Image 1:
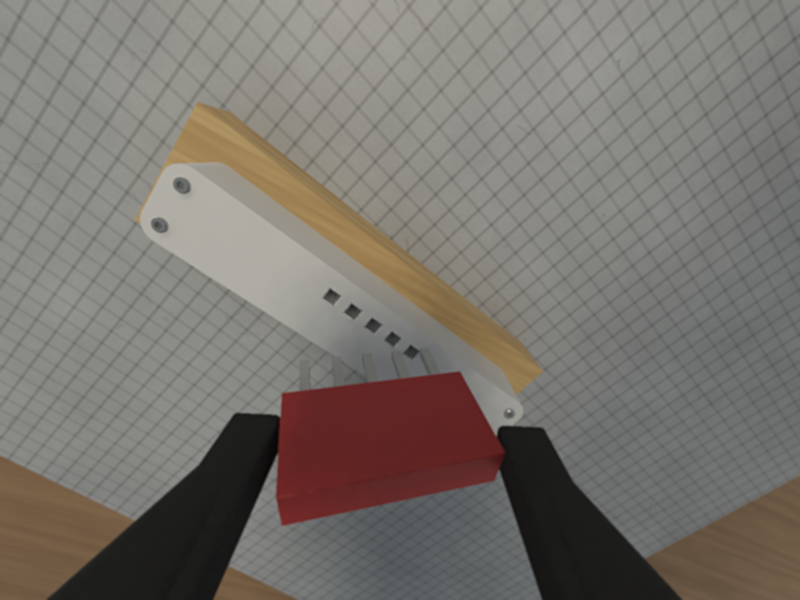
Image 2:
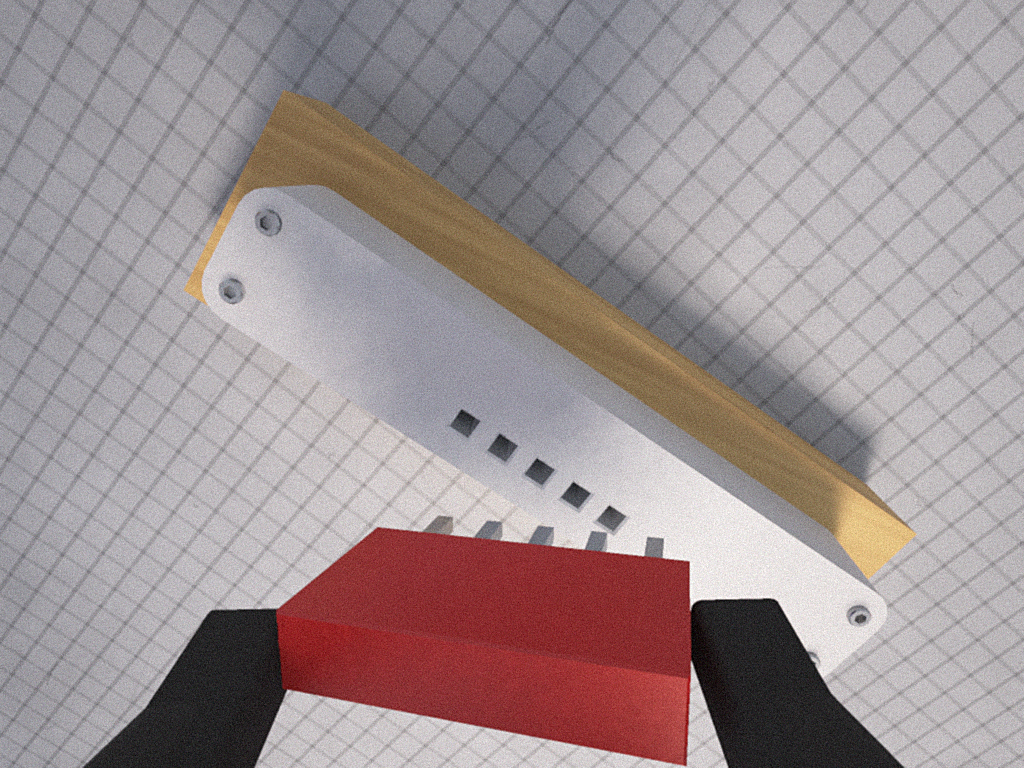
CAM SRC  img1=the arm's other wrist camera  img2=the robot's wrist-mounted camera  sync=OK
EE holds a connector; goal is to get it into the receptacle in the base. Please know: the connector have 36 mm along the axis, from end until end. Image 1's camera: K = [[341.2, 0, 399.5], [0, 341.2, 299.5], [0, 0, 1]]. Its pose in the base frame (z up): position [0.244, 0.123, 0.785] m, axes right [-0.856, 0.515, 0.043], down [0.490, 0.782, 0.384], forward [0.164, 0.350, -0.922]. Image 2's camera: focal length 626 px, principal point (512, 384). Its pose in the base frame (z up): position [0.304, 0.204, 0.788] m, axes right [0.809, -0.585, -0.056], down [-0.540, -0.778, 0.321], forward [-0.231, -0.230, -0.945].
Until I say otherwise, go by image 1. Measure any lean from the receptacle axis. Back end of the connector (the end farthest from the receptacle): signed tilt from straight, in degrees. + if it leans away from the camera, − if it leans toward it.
8.5°

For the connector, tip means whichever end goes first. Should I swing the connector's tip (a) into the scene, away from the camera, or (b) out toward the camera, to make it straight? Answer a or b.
a

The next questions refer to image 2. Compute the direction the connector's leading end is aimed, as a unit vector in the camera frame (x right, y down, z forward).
[0.26, -0.17, 0.95]

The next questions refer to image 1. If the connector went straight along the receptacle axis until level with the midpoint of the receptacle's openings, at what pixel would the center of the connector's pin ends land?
(369, 324)

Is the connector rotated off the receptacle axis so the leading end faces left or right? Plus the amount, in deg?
12.3° left

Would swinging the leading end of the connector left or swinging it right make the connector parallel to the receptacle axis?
Right

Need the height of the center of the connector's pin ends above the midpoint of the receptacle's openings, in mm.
19

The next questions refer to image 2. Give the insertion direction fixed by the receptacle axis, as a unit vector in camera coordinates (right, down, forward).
[0.06, -0.32, 0.95]

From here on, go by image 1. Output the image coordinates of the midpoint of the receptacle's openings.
(373, 326)

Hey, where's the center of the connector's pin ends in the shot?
(366, 356)

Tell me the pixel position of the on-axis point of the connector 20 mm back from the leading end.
(381, 417)

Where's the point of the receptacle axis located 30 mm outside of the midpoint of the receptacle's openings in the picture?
(369, 384)

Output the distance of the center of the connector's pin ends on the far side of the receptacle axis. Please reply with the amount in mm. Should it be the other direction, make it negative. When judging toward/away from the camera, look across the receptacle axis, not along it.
0

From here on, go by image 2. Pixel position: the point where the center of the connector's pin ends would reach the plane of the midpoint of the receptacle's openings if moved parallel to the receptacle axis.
(546, 475)

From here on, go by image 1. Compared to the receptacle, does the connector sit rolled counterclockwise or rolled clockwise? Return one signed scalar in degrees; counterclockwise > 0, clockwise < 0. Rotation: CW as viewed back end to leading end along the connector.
36.2

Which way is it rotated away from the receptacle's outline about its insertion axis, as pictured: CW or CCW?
CCW

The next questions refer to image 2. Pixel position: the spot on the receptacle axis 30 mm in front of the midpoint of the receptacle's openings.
(536, 576)

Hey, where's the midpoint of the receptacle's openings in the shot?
(539, 473)

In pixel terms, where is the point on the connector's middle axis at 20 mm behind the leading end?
(510, 599)

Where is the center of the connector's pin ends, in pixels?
(545, 533)

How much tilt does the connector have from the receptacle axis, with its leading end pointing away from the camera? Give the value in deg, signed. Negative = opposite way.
8.7

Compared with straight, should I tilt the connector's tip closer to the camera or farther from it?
Closer to the camera.
